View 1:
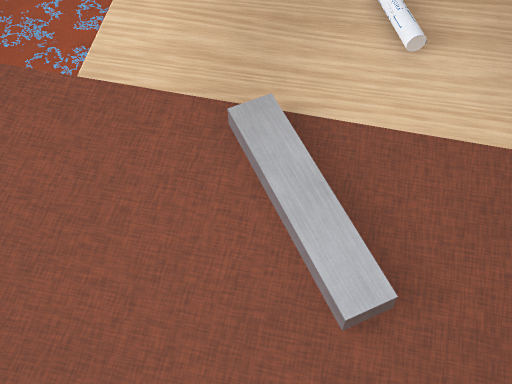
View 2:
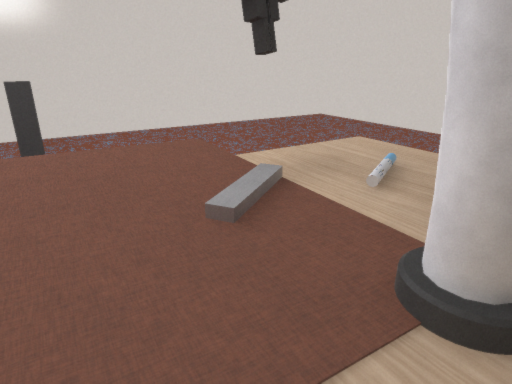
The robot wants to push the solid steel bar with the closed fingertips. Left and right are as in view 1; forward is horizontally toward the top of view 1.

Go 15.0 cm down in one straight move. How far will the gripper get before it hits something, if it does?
About 14.6 cm
